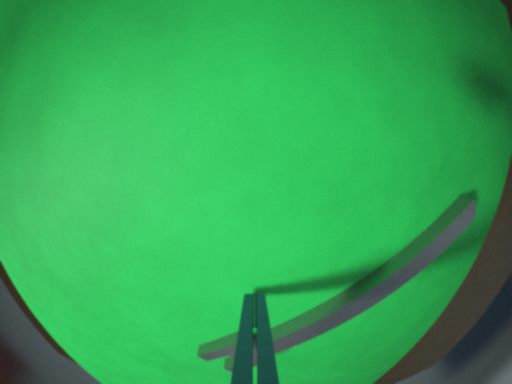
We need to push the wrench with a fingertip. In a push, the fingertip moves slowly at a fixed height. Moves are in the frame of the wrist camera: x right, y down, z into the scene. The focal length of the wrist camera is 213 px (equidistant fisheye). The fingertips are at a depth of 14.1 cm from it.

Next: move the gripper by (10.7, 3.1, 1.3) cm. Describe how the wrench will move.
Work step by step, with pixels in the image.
The push goes from (254, 296) to (372, 308).
In the image, it goes mostly right.
The center of mass is at (326, 316).
The push's line passes above the center of mass.
Pushing right, above the center of mass, turns it clockwise.
Answer: It slides, and turns clockwise by about 15° (seen from above).

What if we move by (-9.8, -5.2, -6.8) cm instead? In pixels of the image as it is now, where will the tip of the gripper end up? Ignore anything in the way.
(59, 238)
